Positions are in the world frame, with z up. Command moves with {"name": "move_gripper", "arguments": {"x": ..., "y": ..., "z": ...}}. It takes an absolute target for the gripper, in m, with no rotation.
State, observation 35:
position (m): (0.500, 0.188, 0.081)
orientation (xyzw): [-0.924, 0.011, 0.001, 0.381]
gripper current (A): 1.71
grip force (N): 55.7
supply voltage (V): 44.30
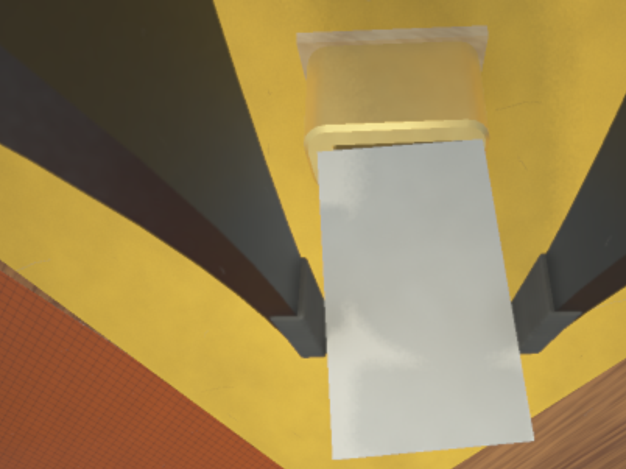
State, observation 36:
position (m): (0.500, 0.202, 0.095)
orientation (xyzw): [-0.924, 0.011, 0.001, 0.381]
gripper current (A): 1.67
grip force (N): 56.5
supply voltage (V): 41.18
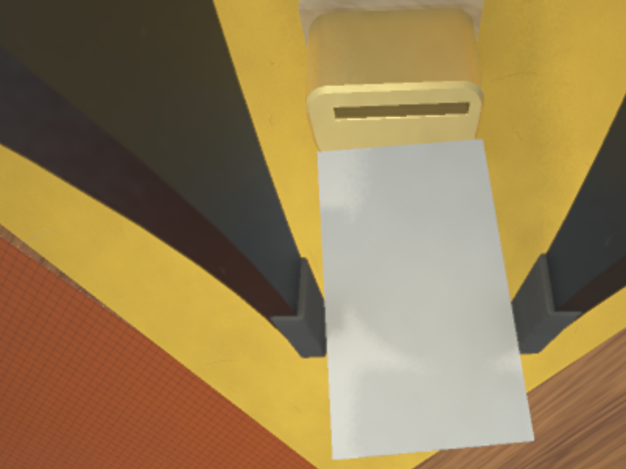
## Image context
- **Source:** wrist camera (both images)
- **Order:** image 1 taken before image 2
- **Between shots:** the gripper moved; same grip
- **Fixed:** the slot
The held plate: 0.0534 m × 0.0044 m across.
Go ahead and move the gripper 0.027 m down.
{"name": "move_gripper", "arguments": {"x": 0.500, "y": 0.202, "z": 0.068}}
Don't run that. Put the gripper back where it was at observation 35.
{"name": "move_gripper", "arguments": {"x": 0.500, "y": 0.188, "z": 0.081}}
